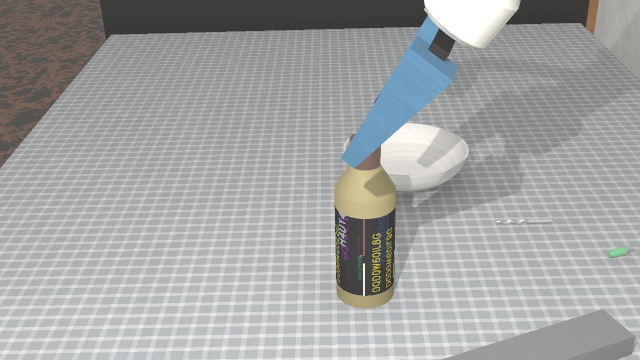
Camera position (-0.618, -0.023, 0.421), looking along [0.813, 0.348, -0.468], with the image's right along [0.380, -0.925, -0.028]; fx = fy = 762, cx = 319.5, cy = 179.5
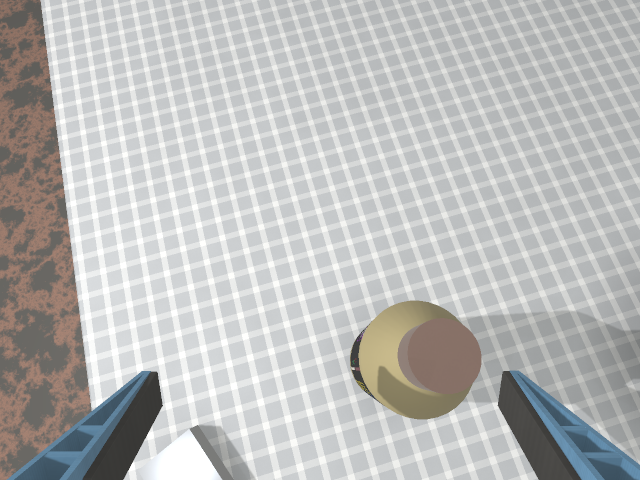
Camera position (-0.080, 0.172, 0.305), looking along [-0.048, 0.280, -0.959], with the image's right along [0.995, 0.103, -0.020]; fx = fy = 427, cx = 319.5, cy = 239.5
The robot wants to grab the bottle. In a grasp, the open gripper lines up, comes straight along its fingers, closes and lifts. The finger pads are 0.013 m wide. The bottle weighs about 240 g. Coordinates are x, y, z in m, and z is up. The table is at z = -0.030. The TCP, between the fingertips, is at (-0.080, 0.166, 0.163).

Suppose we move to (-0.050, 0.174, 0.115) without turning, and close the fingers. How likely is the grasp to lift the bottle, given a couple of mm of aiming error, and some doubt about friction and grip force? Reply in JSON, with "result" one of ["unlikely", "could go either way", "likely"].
{"result": "likely"}
